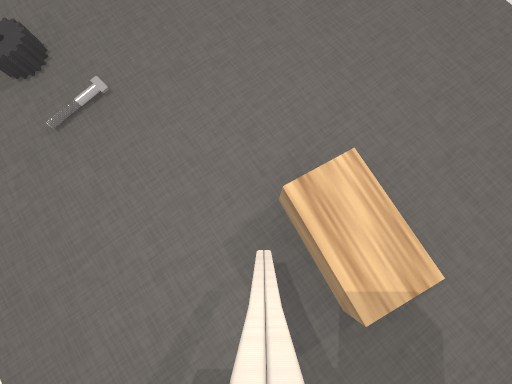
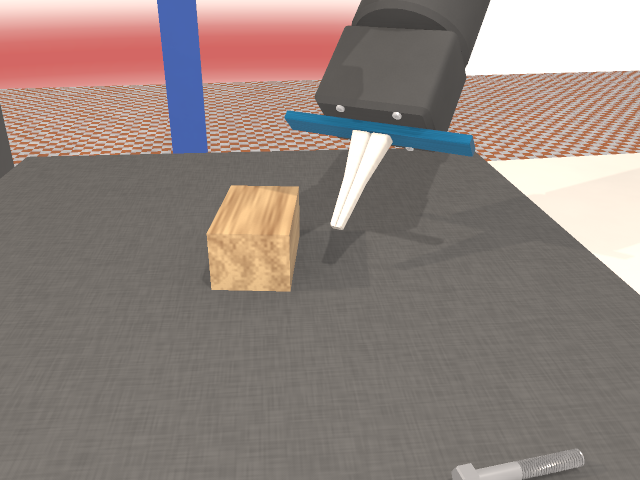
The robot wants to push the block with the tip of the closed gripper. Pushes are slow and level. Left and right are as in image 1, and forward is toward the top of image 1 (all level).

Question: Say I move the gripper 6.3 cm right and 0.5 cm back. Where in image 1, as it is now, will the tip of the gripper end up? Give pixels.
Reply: [396, 262]

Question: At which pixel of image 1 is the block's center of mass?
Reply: [348, 232]

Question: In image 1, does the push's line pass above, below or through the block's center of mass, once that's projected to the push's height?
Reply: Below it

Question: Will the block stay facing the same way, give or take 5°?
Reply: No

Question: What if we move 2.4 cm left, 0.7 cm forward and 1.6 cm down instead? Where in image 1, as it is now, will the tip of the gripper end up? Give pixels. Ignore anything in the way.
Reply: [221, 239]

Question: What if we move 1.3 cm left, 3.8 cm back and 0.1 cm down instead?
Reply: [236, 338]
